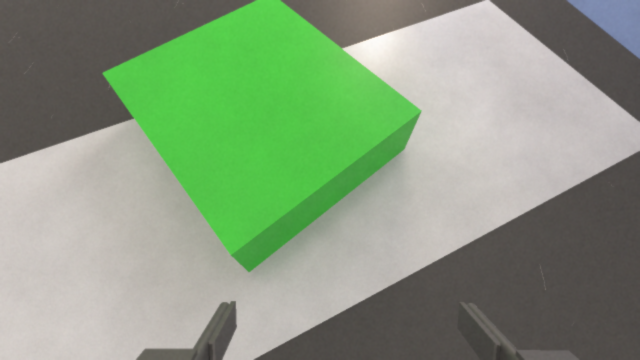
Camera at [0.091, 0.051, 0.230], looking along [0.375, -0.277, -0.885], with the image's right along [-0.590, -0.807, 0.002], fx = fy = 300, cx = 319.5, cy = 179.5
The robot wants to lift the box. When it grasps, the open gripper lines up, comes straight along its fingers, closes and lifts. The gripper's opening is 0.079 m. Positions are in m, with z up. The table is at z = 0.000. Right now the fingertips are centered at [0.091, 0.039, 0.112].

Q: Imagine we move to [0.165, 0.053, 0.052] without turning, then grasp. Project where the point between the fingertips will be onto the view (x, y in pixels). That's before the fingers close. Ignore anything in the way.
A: [247, 230]

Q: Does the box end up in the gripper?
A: No

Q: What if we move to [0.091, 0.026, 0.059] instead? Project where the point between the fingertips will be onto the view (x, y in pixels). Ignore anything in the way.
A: [358, 305]

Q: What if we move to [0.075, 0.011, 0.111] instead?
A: [433, 304]
